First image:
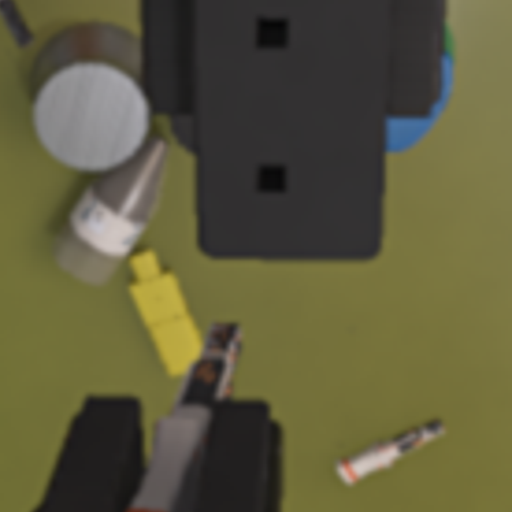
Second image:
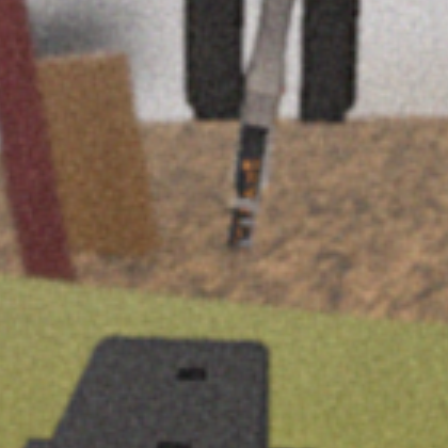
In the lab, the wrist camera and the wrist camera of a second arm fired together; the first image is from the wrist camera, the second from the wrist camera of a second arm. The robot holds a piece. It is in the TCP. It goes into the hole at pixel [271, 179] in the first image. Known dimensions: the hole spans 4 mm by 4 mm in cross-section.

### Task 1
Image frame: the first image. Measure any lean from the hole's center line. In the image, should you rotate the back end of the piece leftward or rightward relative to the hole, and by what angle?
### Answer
Rightward, 7.4°

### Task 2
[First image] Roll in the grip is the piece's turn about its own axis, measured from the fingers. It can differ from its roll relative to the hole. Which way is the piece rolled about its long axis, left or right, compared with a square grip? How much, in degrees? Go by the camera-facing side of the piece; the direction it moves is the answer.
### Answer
Can't tell exactly from this view: somewhere between 23.0 degrees left and 13.0 degrees right. A closer look or another angle would help.

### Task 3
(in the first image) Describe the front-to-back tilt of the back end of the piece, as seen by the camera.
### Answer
Leaning away from the camera

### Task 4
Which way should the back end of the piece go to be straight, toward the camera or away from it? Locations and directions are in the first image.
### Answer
Toward the camera, by 5.3°.

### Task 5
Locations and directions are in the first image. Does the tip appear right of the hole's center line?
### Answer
no

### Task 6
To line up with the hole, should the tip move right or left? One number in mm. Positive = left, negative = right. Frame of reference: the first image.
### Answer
-3.3

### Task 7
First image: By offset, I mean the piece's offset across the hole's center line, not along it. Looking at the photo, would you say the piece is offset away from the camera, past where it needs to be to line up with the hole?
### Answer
Yes

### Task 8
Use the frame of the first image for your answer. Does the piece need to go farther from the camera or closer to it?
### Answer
Closer to the camera, by 16.8 mm.

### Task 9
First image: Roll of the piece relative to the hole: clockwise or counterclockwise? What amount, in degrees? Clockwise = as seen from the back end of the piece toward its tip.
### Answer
Unclear from this view: probably between 23.0 degrees clockwise and 13.0 degrees counterclockwise. I'd look again from closer, or from another side.
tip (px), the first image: (227, 333)
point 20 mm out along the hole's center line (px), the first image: (264, 249)
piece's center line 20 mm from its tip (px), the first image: (190, 434)
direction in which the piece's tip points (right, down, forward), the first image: [0.14, -0.39, 0.91]
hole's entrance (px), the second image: (191, 373)
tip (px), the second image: (238, 248)
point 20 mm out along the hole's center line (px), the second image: (189, 229)
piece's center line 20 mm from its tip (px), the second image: (259, 111)
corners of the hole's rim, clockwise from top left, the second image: (178, 366), (207, 367), (205, 380), (175, 379)
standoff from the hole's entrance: 12.3 mm
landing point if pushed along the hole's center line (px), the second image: (238, 326)
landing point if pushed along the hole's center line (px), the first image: (233, 286)
